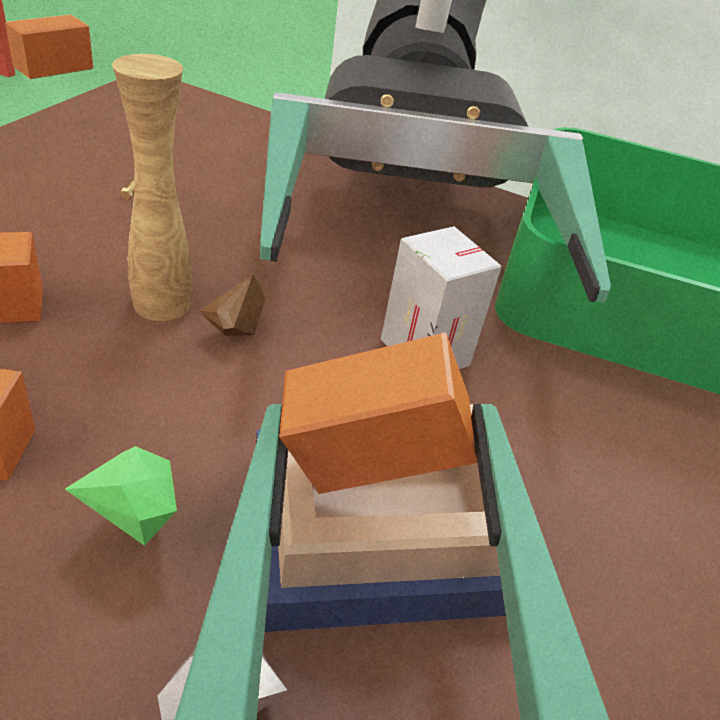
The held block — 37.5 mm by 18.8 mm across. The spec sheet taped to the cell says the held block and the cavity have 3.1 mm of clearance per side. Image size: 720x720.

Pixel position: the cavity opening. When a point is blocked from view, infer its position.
(398, 472)
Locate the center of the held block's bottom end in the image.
(395, 447)
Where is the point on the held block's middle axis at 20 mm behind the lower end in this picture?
(369, 394)
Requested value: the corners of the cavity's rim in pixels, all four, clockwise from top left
(306, 436), (469, 434), (495, 511), (315, 517)
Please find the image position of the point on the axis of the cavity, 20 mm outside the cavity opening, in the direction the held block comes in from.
(413, 417)
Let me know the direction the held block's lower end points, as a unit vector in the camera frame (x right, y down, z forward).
[0.32, 0.65, 0.69]
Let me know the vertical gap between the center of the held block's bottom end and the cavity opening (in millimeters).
12 mm
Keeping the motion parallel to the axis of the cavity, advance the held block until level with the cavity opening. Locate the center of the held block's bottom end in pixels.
(388, 478)
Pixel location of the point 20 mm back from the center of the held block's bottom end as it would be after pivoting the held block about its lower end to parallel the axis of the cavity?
(411, 386)
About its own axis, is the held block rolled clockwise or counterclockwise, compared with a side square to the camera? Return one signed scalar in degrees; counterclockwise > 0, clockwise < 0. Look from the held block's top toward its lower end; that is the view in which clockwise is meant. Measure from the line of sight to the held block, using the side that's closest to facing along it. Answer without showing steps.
-19
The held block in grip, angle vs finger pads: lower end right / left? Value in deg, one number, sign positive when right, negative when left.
19
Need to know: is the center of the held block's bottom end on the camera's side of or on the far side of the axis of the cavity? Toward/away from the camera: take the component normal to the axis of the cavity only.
camera's side
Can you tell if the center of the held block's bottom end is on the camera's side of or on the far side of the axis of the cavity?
camera's side
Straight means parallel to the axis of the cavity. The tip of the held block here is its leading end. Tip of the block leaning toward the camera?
No
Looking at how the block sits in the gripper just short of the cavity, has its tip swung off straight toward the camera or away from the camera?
Its tip has swung 12° away from the camera.
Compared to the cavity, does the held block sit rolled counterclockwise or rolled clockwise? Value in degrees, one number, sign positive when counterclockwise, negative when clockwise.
-8
